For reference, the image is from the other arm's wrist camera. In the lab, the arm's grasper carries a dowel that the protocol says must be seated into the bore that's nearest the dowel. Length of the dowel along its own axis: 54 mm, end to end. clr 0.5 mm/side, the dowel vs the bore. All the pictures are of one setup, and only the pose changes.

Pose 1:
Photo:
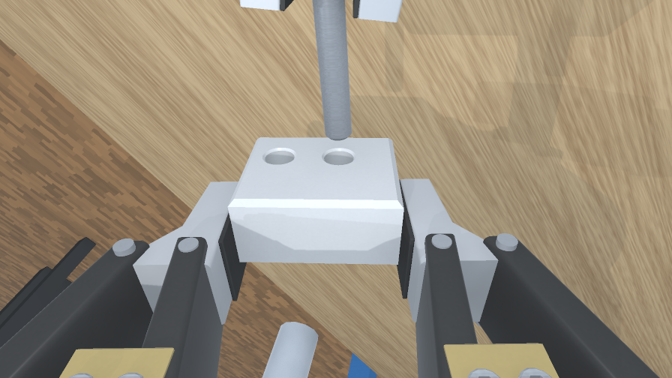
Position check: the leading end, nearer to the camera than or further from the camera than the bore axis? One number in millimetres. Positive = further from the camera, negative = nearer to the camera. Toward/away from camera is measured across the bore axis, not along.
+3.8
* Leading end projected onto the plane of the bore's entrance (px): (338, 150)

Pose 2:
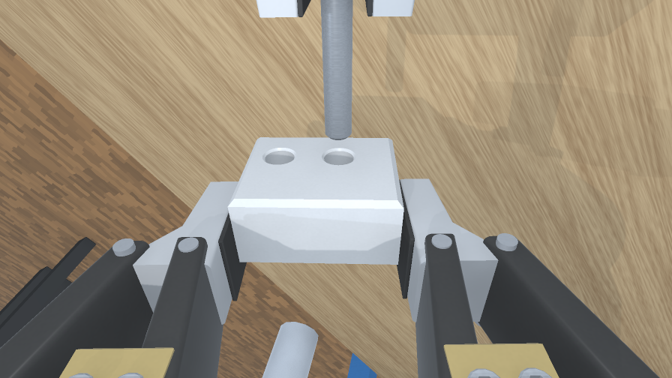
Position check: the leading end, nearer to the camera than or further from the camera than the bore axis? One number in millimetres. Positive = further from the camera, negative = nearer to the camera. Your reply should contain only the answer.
+4.4
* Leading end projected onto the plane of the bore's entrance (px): (338, 149)

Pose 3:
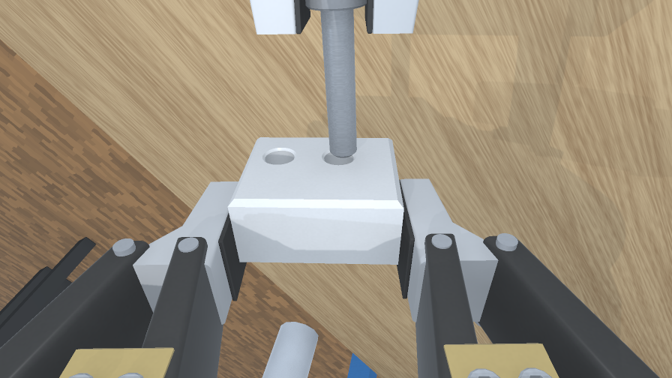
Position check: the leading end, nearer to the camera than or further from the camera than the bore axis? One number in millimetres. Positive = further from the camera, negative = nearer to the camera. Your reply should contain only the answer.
-0.8
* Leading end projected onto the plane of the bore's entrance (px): (343, 157)
